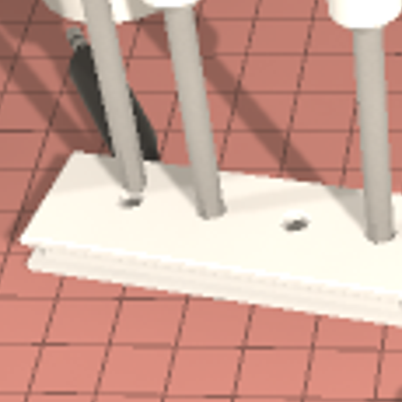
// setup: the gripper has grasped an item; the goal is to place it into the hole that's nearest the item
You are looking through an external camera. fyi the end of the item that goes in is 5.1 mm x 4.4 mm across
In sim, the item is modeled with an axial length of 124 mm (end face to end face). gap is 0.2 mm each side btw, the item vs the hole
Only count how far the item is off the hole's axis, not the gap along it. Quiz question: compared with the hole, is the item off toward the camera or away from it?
Away from it
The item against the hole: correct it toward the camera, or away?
toward the camera
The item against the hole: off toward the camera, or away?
away
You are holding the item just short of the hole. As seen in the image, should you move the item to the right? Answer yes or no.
No
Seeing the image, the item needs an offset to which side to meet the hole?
The left
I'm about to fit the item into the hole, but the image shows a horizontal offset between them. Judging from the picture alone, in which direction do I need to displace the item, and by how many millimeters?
Left, 1.5 mm.
